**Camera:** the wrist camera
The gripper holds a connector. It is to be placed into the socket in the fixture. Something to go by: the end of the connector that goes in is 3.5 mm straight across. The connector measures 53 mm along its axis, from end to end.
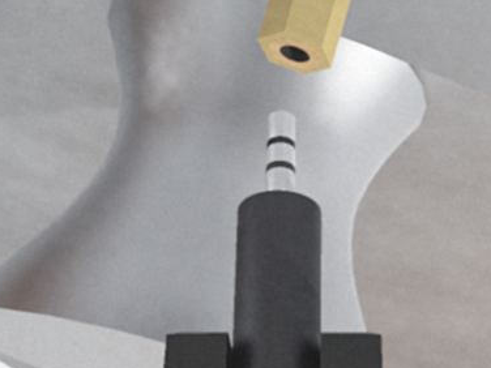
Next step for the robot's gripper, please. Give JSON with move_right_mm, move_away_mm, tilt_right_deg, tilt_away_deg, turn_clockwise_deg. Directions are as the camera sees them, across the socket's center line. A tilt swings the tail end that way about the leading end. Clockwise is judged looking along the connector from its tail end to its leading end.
{"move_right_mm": -0.6, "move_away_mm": 2.7, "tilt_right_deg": -12, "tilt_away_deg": 14, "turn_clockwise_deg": 0}
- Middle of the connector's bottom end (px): (281, 116)
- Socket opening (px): (294, 53)
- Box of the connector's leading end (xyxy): [271, 109, 291, 121]
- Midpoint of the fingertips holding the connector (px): (276, 351)
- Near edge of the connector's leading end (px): (282, 110)
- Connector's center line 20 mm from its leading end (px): (278, 257)
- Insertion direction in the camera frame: [0.25, -0.95, 0.17]
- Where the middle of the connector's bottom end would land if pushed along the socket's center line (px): (301, 45)
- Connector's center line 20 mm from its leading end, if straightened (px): (239, 264)
